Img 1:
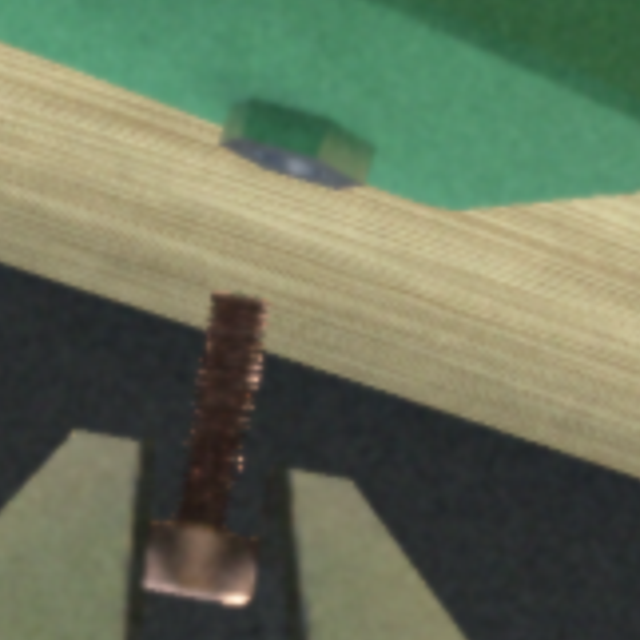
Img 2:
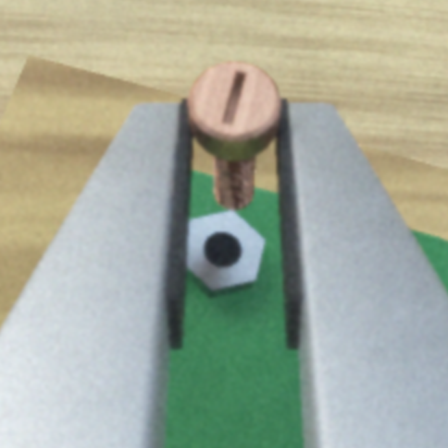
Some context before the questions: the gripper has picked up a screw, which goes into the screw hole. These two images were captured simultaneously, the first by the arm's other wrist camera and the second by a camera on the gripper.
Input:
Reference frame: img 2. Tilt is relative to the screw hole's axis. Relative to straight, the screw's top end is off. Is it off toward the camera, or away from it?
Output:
toward
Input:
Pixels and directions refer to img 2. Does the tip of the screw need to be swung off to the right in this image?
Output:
No.
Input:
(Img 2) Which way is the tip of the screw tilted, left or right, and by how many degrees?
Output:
Right, 7 degrees
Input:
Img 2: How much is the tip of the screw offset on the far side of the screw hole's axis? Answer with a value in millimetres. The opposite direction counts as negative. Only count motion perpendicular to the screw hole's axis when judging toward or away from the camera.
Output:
3.0
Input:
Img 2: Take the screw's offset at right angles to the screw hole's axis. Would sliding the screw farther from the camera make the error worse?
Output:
Yes
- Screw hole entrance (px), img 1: [290, 164]
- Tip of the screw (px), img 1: [241, 296]
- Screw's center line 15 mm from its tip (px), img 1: [207, 488]
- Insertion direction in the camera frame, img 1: [0.31, -0.95, 0.03]
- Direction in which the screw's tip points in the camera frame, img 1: [0.18, -0.98, 0.05]
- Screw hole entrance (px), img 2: [222, 249]
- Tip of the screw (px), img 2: [234, 193]
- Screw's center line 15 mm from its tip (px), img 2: [234, 135]
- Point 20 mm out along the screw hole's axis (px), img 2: [245, 180]
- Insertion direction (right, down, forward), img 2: [-0.14, 0.46, 0.88]
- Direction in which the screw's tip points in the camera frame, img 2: [0.00, 0.44, 0.90]
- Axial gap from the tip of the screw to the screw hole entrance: 10.5 mm
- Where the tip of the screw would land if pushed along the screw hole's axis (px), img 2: [223, 228]
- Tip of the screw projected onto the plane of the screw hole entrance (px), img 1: [283, 170]
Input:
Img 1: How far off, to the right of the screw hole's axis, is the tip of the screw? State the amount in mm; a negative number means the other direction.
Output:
-0.3
